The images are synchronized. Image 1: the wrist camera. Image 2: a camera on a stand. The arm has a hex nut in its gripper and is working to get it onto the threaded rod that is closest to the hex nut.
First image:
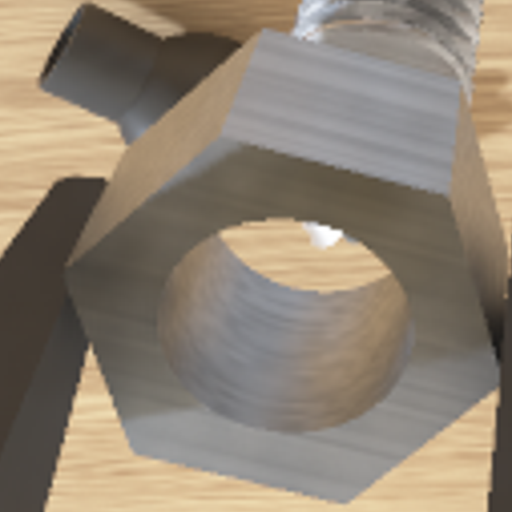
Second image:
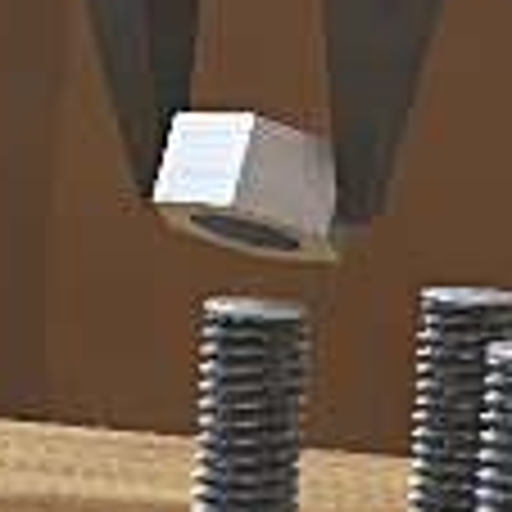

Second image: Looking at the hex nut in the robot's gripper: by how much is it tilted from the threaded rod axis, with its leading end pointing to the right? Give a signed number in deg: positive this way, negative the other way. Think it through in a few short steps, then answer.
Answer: Leading end at (246, 232)
10 mm back along its center line: (260, 180)
If it were straight, that would be at (249, 177)
The difference has a component of 10.6 px to the right
At about 5.56 px/mm, that's 10.6 / 5.56 = 1.9 mm
Its rear end leans asin(1.9 / 10) = 11° that way, so its leading end points to the left
Answer: -11

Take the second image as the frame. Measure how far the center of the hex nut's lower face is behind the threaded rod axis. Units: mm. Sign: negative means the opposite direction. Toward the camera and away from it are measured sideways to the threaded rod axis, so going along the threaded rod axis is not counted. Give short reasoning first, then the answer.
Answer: The second image: leading end at (246, 232), threaded rod at (258, 303)
The first image: leading end at (319, 198), threaded rod at (376, 91)
Let g be the gap along the axis, d the offset away from the second image's camera, and s the offset to the right in the second image
s ≈ -2.9 mm
In the second image it looks 12.8 mm out along the axis: 0.99 g + 0.1 d = 12.8
In the first image it looks -3.3 mm across the axis (right is positive): -0.59 d + 0.81 s = -3.3
Solving: g = 12.8 mm, d = 1.6 mm
Answer: 1.6

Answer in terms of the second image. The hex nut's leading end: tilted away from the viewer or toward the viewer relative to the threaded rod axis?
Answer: toward
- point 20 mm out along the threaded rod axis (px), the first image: (340, 273)
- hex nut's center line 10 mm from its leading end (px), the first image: (300, 270)
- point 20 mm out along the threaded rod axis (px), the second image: (265, 193)
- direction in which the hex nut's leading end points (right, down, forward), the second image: [-0.24, 0.94, -0.25]
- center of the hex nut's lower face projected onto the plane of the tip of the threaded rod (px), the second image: (242, 301)
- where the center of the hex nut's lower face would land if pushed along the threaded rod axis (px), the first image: (344, 88)
